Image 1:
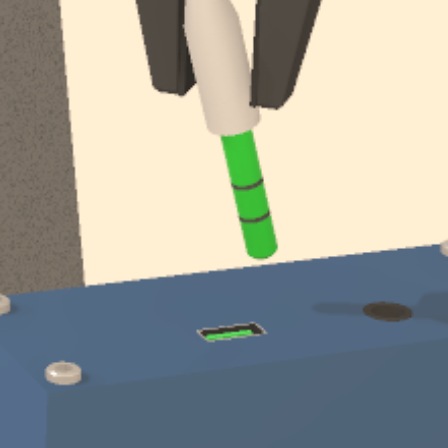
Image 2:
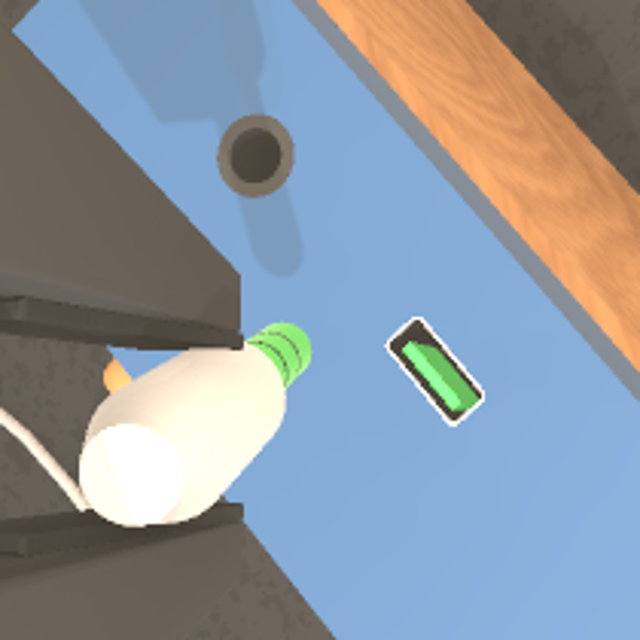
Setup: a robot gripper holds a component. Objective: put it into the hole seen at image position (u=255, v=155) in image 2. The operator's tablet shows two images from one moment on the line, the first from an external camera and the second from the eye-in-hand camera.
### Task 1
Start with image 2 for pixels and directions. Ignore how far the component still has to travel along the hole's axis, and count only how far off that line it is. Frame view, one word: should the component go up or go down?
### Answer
up
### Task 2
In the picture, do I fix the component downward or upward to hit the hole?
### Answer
Fix it upward in the picture.
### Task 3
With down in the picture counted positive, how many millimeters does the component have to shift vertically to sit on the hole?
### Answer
-20.3 mm
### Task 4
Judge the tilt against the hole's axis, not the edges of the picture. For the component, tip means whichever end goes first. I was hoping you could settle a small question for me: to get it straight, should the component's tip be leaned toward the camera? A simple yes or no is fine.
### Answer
Yes
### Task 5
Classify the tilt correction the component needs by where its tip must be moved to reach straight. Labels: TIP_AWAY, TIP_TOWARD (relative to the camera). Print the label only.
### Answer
TIP_TOWARD
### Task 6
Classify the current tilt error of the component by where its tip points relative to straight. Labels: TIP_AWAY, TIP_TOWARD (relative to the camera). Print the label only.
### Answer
TIP_AWAY
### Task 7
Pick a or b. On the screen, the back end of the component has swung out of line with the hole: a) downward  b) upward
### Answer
a
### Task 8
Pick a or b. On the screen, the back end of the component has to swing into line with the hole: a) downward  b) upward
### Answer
b
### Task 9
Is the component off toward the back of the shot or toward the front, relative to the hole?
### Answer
Toward the front
